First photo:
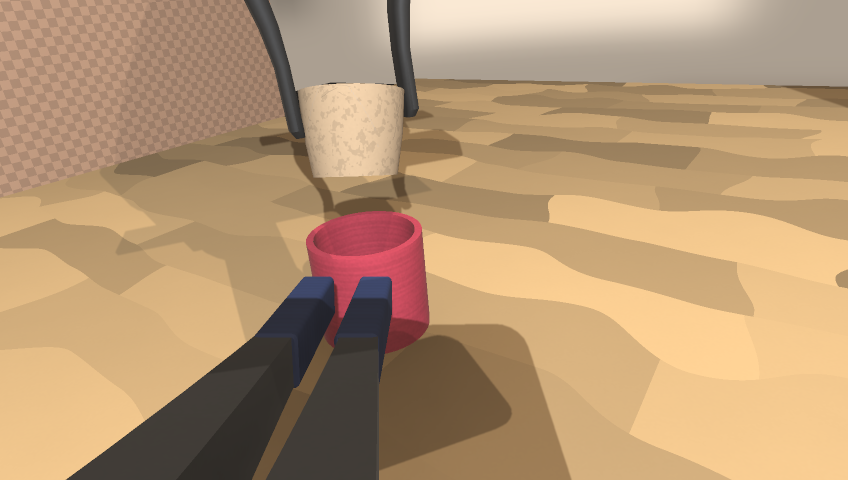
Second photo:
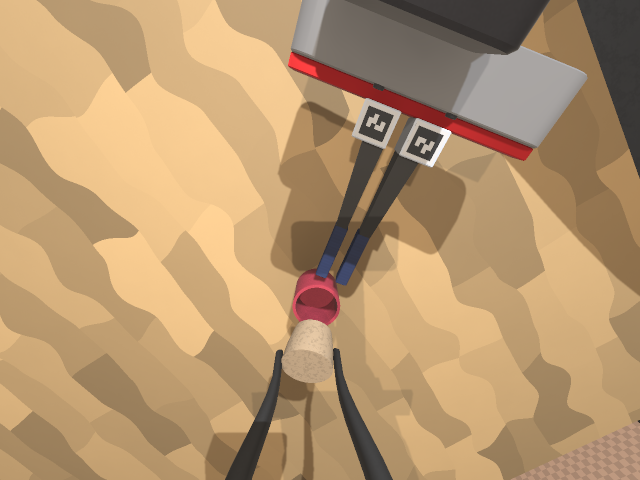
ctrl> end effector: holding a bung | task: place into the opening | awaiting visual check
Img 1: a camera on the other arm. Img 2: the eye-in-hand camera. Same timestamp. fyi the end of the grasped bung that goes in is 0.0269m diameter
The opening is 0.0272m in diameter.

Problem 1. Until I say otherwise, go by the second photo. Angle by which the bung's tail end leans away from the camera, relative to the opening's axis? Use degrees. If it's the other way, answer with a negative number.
15
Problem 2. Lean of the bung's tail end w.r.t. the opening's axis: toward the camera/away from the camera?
Away
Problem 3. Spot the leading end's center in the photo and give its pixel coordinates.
[313, 333]
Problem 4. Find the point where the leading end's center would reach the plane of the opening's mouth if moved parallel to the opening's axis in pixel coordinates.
[313, 321]
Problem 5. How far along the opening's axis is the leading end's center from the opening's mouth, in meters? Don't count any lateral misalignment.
0.013 m
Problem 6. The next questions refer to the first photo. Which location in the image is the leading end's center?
[355, 175]
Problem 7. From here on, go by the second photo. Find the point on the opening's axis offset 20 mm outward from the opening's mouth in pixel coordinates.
[316, 324]
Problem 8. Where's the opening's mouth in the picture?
[316, 306]
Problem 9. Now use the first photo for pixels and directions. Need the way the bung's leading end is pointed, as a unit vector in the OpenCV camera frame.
[0.03, 0.99, 0.14]
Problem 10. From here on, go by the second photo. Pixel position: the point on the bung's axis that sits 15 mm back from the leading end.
[308, 354]
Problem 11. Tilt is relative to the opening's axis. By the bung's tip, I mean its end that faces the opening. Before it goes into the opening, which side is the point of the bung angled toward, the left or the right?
It's angled toward the right.
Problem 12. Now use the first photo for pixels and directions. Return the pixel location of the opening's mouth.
[364, 233]
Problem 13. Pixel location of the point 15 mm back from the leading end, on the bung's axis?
[353, 120]
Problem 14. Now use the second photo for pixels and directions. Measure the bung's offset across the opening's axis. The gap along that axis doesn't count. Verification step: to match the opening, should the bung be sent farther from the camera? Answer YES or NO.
NO
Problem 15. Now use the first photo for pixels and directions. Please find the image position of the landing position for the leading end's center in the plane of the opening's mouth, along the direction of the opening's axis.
[361, 218]
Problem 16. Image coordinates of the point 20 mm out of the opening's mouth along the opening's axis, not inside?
[354, 160]
